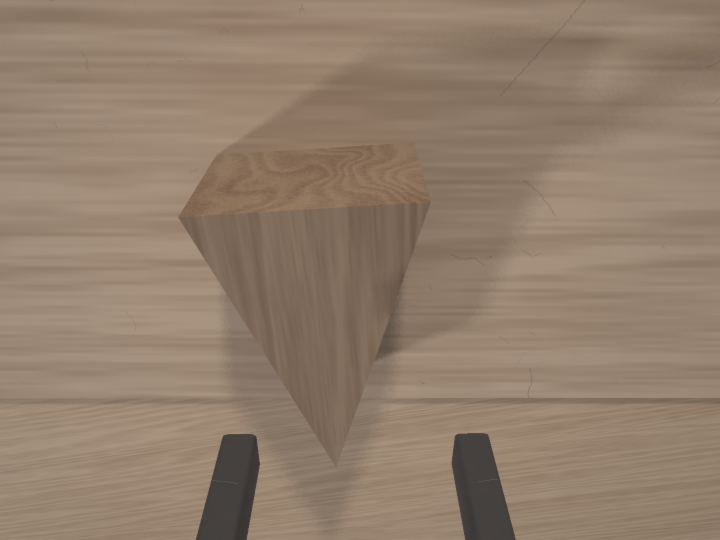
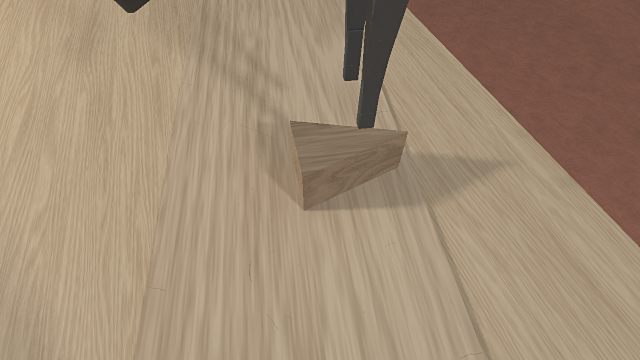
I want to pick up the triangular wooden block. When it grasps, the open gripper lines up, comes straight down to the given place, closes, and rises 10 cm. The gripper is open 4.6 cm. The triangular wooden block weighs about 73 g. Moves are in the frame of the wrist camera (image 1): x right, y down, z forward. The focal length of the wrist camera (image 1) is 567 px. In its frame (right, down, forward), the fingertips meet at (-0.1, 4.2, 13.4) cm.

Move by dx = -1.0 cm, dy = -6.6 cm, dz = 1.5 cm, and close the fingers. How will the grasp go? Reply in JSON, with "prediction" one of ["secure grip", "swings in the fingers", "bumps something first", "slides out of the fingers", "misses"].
{"prediction": "bumps something first"}

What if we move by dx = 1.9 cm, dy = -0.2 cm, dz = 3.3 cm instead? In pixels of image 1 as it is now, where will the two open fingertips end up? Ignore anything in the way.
(341, 406) and (497, 405)

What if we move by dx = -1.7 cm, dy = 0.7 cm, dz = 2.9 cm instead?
(216, 441) and (376, 441)

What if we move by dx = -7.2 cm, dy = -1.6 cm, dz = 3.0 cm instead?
(27, 360) and (187, 359)

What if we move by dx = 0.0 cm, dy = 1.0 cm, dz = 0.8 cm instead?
(264, 480) and (447, 479)

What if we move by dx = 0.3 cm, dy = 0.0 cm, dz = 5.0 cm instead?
(296, 400) and (437, 400)

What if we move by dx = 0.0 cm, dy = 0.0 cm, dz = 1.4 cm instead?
(268, 432) and (443, 431)

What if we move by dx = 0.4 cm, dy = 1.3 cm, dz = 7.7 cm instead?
(305, 420) and (429, 419)
